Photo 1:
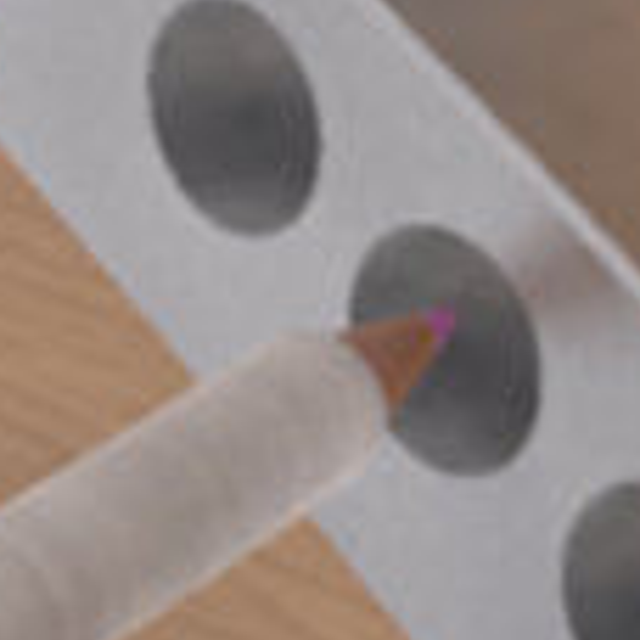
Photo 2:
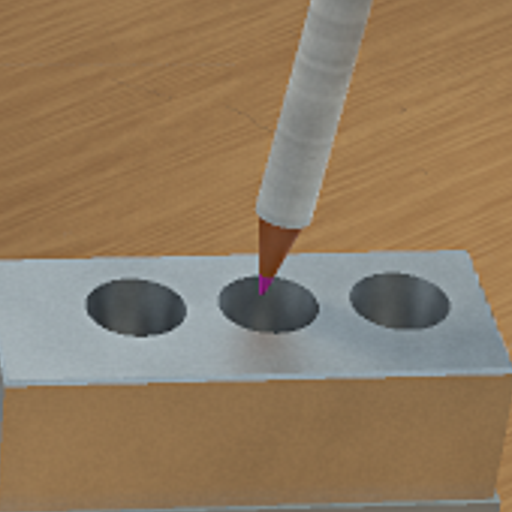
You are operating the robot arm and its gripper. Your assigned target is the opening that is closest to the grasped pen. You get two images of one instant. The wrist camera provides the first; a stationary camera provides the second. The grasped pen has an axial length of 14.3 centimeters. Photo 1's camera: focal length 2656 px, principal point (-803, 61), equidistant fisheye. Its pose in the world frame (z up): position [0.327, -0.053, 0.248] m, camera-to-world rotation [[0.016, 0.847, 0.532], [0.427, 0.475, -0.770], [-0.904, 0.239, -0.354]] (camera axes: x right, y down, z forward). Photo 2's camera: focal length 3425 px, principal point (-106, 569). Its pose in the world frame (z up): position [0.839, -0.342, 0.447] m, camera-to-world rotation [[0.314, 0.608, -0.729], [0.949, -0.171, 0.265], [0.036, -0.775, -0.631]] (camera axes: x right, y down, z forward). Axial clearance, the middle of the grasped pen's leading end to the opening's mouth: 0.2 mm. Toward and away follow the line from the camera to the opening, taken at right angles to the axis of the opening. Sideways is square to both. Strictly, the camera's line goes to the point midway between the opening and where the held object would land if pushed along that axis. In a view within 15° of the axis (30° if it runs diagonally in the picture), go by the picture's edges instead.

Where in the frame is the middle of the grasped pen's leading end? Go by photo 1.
(451, 314)

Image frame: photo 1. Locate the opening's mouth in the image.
(442, 351)

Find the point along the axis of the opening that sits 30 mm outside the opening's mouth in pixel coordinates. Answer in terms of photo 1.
(92, 512)

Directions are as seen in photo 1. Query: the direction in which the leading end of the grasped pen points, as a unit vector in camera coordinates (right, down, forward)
[0.82, -0.28, 0.49]

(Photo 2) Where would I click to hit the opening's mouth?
(268, 304)

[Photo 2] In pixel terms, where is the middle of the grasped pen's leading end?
(261, 293)

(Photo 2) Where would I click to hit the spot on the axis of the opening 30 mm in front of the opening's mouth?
(288, 147)

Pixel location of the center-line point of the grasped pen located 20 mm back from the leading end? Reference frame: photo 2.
(290, 186)

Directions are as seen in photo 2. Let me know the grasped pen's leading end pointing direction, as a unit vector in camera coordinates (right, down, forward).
[-0.18, 0.81, 0.55]

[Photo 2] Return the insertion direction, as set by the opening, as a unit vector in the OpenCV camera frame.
[-0.04, 0.78, 0.63]

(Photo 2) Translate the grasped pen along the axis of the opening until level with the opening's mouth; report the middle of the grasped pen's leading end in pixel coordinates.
(261, 294)

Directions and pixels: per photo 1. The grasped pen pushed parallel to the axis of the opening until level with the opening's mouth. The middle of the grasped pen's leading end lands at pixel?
(453, 313)

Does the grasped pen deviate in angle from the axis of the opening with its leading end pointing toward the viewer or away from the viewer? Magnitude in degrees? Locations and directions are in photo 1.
7° away

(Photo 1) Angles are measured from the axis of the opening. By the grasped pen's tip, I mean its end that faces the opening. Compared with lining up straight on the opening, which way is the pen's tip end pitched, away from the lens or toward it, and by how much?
Away from the lens, 7°

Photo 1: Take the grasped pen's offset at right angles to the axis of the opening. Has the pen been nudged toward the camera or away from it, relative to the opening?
Toward it

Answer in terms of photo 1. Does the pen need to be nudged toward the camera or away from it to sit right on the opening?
Away from it
